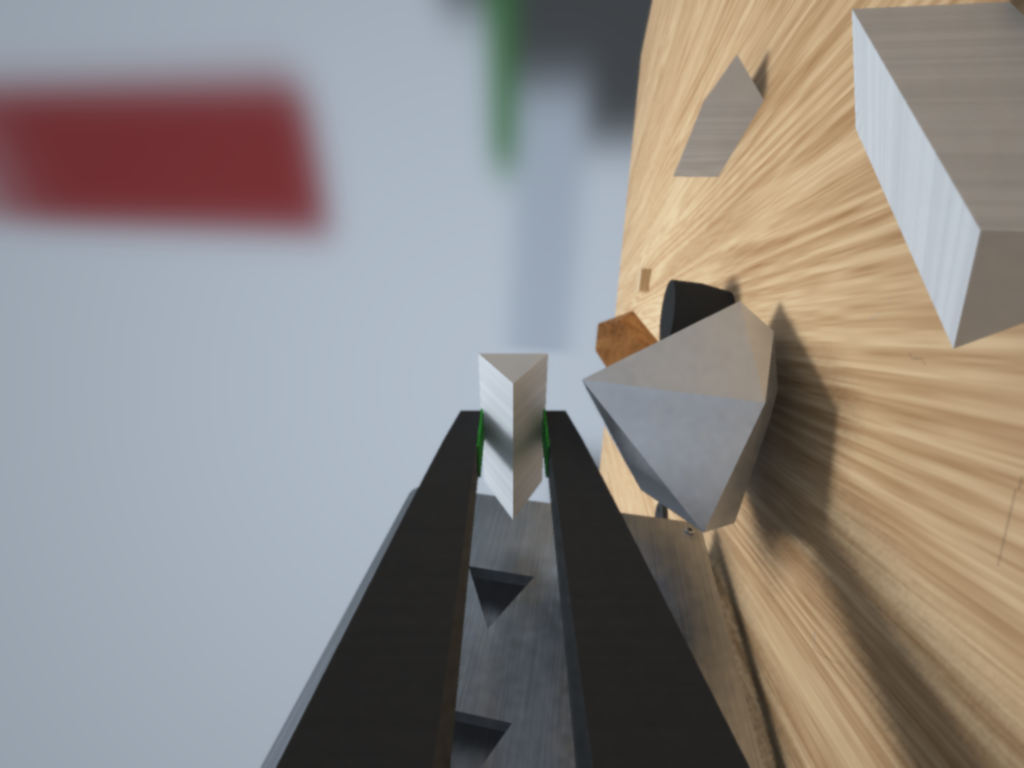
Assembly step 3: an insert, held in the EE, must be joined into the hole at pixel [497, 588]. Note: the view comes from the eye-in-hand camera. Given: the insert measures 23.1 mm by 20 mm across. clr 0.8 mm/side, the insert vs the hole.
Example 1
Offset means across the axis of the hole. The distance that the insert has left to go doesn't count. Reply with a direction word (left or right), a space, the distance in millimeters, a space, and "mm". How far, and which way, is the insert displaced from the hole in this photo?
right 6.6 mm
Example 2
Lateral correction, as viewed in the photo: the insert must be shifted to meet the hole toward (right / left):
Left
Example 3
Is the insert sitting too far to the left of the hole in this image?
No
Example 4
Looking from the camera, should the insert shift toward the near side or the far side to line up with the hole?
Near side
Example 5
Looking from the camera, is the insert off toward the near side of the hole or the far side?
Far side
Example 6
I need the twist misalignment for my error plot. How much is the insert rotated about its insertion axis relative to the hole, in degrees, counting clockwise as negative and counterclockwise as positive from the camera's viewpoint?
10°
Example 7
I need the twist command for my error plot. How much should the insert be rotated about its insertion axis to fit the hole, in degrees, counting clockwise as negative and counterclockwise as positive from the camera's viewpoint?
-10°
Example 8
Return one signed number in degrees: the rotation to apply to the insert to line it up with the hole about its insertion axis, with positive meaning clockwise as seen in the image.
10
